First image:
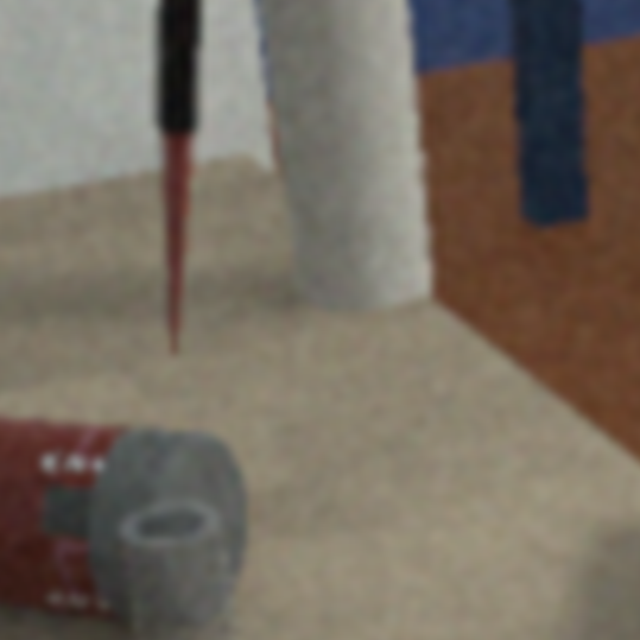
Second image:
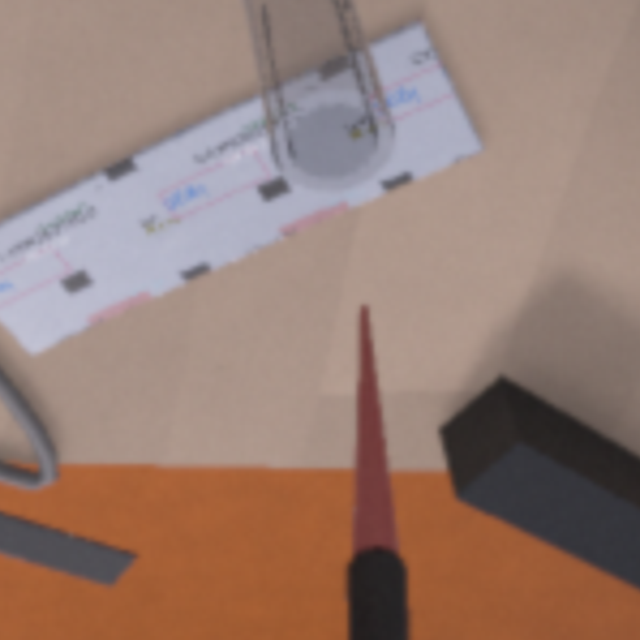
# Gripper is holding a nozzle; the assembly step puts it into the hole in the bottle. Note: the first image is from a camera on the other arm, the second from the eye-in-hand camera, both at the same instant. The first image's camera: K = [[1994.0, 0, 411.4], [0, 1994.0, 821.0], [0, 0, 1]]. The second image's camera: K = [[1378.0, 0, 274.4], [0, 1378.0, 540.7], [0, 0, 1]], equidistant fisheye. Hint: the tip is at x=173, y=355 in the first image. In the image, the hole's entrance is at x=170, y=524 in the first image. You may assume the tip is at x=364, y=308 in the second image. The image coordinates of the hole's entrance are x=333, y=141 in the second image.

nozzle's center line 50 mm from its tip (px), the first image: x=179, y=12
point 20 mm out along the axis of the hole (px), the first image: x=151, y=405
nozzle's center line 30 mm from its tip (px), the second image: x=374, y=529
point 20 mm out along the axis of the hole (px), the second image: x=357, y=238
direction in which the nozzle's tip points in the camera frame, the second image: [0.00, -0.86, 0.51]
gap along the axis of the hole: 26.8 mm
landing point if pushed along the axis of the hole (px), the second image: x=332, y=172
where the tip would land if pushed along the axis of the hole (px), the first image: x=198, y=515
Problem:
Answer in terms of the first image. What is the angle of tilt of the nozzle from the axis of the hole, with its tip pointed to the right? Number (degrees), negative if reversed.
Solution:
-9
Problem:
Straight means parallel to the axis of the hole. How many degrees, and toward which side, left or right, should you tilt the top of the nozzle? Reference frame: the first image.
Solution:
9 degrees, left
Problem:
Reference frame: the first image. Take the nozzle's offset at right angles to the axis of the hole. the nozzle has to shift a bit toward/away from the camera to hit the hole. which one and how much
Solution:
toward, 1.6 mm
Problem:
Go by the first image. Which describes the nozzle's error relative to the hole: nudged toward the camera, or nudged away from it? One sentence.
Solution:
It's nudged away from the camera.
